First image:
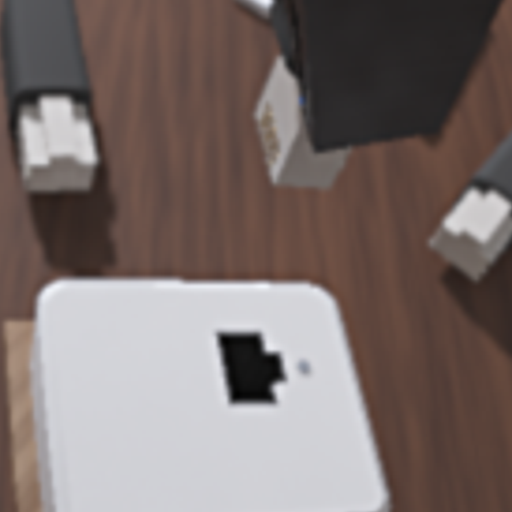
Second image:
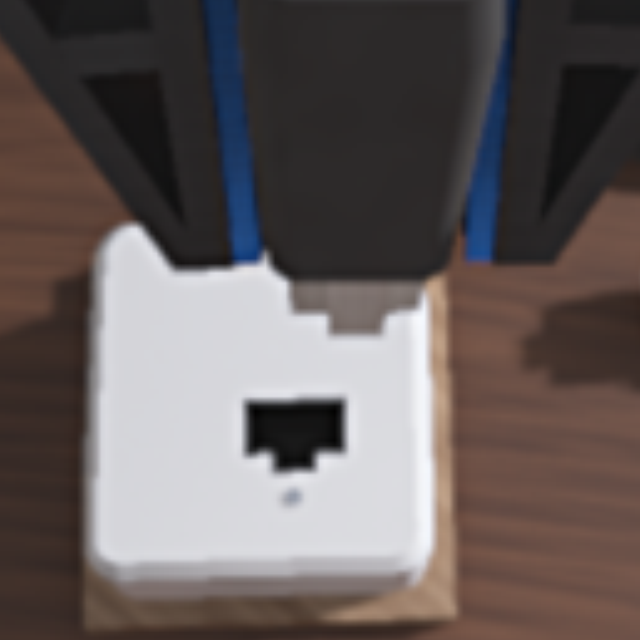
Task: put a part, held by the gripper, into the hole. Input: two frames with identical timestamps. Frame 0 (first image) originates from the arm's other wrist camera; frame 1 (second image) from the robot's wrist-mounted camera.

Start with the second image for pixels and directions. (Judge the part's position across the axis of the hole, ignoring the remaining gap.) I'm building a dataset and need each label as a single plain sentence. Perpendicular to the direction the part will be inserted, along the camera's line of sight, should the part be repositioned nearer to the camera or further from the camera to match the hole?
It should be repositioned nearer to the camera.
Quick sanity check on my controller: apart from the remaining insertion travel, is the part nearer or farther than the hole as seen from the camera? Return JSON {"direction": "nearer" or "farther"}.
{"direction": "farther"}
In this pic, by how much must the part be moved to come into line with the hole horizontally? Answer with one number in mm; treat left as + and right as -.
+7.5 mm
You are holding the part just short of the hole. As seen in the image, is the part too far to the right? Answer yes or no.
Yes
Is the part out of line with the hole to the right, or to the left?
right
